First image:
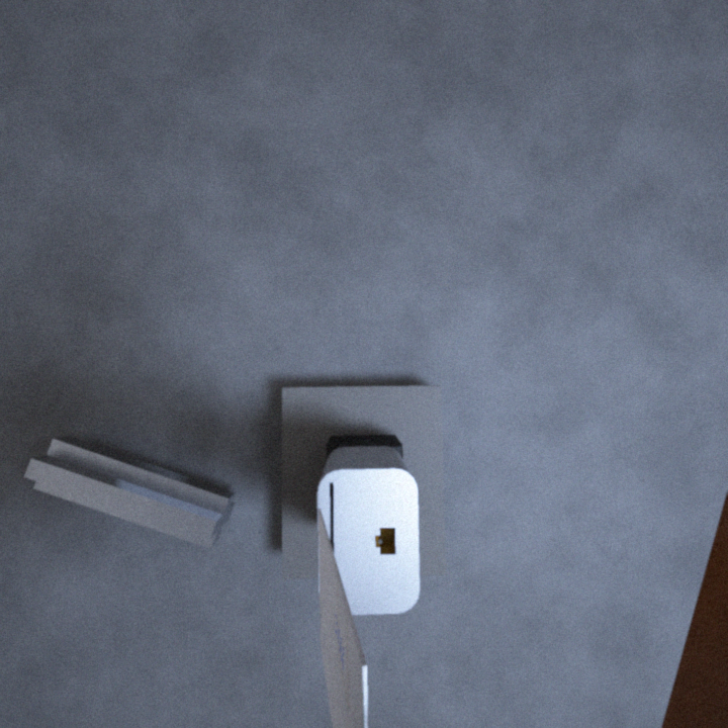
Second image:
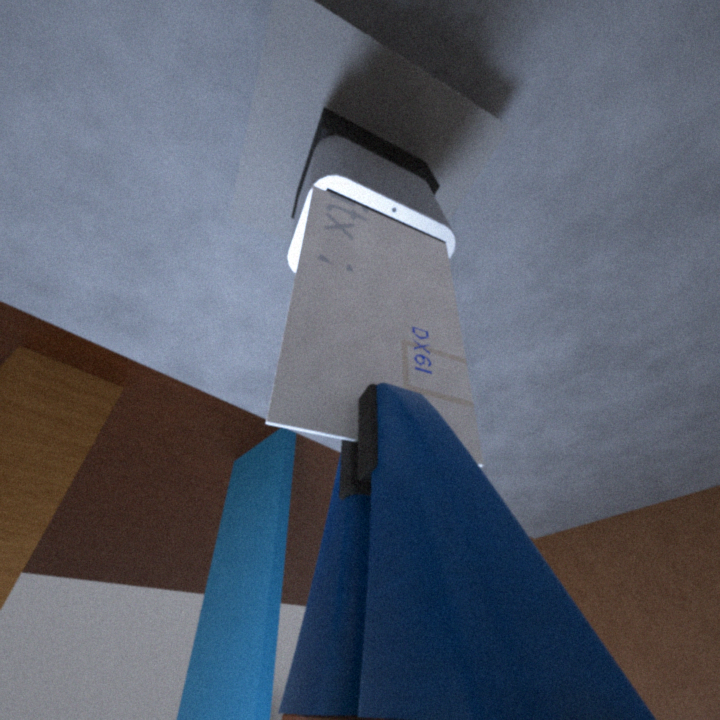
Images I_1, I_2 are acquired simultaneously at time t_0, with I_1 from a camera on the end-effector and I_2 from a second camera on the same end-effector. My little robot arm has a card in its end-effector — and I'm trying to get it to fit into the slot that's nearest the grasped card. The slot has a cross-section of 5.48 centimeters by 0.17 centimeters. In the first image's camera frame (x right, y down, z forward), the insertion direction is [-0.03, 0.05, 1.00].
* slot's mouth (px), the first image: (332, 542)
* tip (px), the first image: (320, 573)
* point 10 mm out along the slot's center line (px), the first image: (330, 553)
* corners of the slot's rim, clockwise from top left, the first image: (329, 484), (333, 483), (334, 602), (330, 602)
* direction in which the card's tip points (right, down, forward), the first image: [-0.22, 0.06, 0.97]
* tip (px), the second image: (384, 217)
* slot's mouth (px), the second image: (389, 218)
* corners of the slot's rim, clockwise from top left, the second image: (328, 187), (445, 241), (443, 244), (326, 192)
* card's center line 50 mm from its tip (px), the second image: (385, 323)
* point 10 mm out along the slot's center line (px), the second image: (392, 229)
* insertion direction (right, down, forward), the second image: [-0.05, -0.71, 0.70]
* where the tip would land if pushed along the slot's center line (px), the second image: (380, 202)
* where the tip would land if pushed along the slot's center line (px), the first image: (323, 556)
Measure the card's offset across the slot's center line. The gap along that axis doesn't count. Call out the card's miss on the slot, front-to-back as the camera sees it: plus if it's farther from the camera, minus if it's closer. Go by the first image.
+7.0 mm
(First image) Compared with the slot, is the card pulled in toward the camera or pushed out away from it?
Pushed out
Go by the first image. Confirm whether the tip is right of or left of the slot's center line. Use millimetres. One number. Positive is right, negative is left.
-3.0
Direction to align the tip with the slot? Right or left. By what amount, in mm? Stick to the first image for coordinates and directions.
right, 3.0 mm
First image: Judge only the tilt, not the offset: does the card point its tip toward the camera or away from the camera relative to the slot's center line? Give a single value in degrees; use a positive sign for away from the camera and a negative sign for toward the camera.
+2.1
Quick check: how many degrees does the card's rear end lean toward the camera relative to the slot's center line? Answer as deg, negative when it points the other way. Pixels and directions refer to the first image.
+2.1
